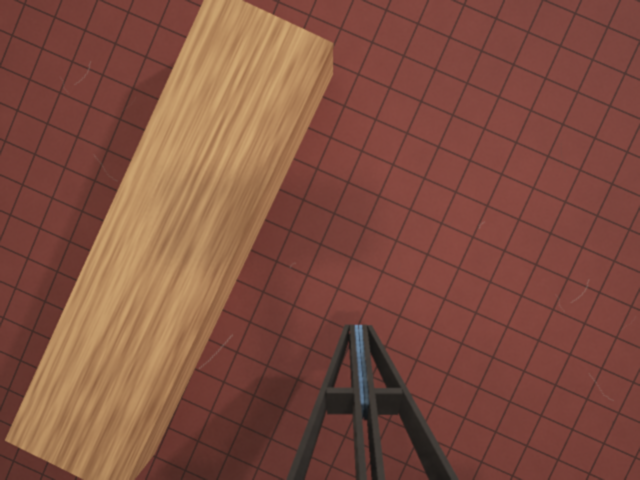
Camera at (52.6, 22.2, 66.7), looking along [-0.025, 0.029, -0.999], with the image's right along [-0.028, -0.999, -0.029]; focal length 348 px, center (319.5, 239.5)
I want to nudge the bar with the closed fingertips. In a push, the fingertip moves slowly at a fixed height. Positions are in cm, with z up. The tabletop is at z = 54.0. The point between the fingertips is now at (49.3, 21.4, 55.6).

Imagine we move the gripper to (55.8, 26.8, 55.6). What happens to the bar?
It slides, and turns counterclockwise by about 25° (seen from above).

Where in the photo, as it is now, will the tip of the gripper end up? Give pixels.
(183, 134)
